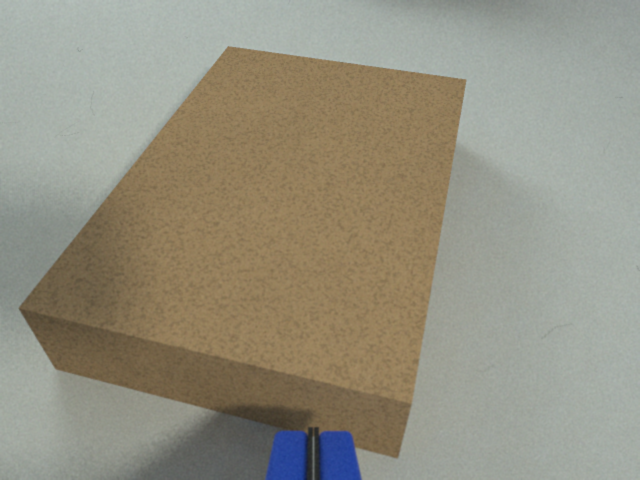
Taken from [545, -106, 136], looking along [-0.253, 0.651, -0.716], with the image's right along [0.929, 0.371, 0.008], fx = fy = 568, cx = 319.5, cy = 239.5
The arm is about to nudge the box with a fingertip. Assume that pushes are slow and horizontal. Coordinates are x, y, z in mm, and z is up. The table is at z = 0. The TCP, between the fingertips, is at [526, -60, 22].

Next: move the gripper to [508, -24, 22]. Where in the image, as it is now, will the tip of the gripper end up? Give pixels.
[301, 298]

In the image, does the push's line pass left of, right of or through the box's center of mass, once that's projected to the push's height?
Through it

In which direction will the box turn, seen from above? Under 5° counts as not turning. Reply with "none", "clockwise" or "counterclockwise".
none
